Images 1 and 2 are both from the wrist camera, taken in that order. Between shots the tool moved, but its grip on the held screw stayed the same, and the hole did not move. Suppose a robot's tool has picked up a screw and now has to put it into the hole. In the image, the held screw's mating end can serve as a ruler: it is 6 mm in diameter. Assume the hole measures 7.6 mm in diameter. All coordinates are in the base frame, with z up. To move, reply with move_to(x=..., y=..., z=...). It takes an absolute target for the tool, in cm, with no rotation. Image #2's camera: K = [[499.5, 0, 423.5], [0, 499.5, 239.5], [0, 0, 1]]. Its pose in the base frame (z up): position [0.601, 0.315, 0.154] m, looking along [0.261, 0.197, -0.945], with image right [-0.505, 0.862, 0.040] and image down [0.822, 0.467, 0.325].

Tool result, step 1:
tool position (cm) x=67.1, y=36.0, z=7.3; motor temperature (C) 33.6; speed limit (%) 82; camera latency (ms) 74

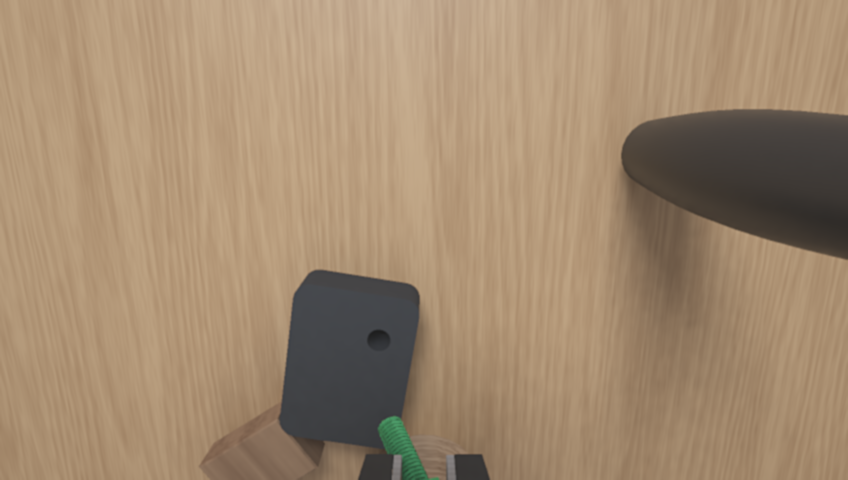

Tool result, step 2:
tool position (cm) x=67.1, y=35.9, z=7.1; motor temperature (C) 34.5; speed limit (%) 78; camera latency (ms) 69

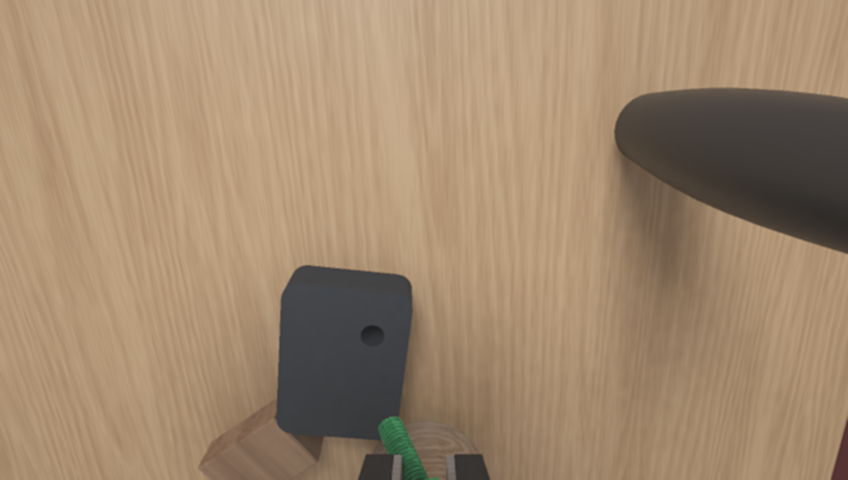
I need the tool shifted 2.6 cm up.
move_to(x=67.1, y=35.9, z=9.7)
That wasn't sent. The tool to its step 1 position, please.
move_to(x=67.1, y=36.0, z=7.3)
